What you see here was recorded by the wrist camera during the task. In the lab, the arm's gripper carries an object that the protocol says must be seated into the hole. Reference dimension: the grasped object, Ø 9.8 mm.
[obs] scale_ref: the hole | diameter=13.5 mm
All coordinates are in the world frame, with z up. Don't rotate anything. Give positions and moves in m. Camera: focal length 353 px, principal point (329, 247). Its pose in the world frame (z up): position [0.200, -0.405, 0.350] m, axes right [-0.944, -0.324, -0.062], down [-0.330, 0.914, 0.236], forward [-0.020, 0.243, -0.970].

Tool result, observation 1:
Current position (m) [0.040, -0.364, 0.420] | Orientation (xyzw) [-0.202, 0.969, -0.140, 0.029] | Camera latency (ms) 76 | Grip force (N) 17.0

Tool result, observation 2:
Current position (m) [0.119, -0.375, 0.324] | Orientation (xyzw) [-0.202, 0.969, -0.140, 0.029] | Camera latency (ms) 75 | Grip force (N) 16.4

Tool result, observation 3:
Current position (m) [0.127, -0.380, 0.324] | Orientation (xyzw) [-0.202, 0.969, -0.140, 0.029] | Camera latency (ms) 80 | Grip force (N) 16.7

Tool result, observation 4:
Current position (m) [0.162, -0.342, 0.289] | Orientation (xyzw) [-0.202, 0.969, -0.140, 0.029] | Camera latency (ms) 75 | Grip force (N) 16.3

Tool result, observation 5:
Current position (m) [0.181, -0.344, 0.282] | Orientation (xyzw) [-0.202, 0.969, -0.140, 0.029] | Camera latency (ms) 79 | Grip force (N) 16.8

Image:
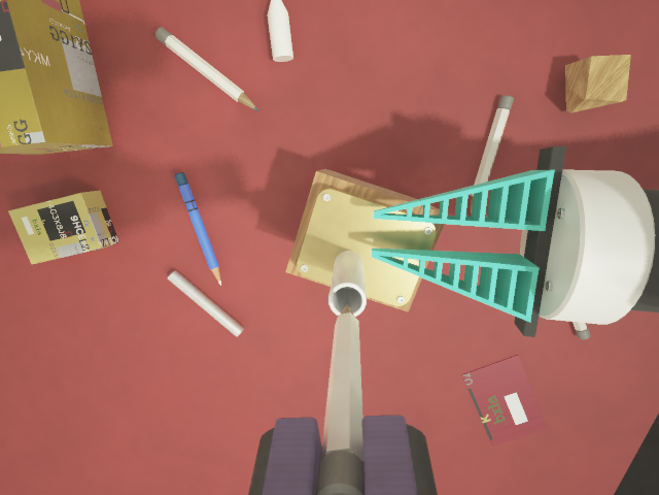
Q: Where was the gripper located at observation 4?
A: [0.162, -0.342, 0.289]
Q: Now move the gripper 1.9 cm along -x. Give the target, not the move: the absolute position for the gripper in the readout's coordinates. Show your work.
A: Now at [0.181, -0.344, 0.282]
Move by [-0.019, 0.000, 0.000]
x: 0.181 - 0.019 = 0.162
y: -0.344 + 0.000 = -0.344
z: 0.282 + 0.000 = 0.282
Answer: [0.162, -0.344, 0.282]
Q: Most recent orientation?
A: [-0.202, 0.969, -0.140, 0.029]
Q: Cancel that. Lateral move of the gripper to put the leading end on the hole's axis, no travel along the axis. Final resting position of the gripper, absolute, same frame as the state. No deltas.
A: [0.181, -0.345, 0.282]
